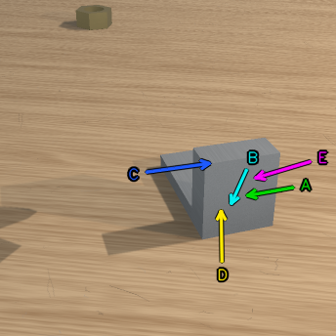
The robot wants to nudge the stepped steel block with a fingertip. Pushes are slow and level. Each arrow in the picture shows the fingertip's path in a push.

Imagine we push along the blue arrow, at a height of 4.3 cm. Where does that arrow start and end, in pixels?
From (147, 172) to (209, 163)

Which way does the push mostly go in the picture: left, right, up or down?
right

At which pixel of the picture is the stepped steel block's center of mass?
(222, 184)

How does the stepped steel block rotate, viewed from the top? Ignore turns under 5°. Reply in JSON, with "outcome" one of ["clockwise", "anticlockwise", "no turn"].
{"outcome": "anticlockwise"}
